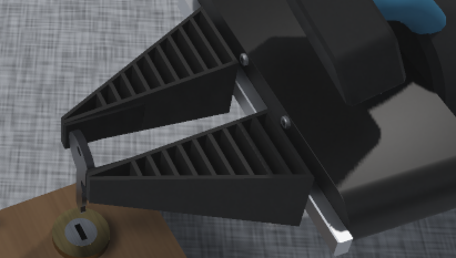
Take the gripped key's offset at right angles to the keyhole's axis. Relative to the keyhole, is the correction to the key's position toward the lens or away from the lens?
Toward the lens
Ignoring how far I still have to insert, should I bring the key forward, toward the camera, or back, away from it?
I should bring it forward.
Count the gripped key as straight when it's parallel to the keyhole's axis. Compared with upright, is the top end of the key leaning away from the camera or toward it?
toward
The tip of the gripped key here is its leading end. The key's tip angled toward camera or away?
away
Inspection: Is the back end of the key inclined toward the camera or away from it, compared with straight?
The back end is inclined 6° toward the camera.
